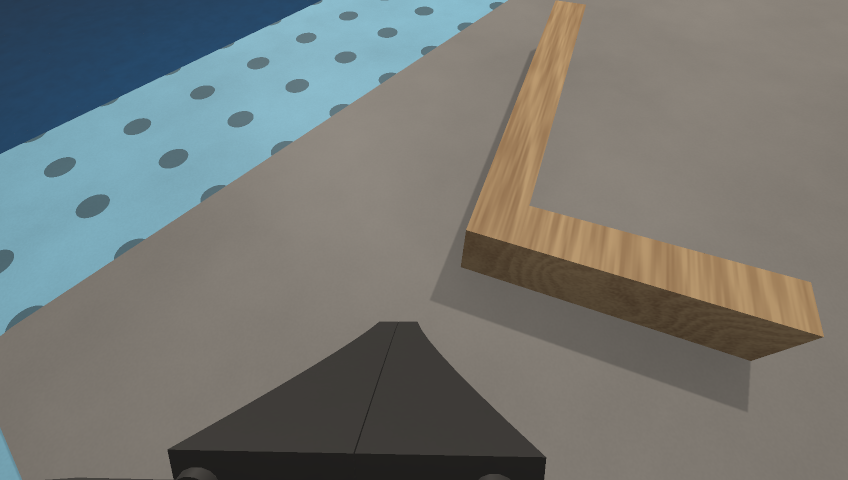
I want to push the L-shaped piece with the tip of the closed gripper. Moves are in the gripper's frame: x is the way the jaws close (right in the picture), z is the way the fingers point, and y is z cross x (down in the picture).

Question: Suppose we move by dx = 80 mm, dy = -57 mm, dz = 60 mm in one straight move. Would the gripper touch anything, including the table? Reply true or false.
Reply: true

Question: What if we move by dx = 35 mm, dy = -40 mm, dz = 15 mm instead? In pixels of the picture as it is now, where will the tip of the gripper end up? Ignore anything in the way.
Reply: [513, 201]
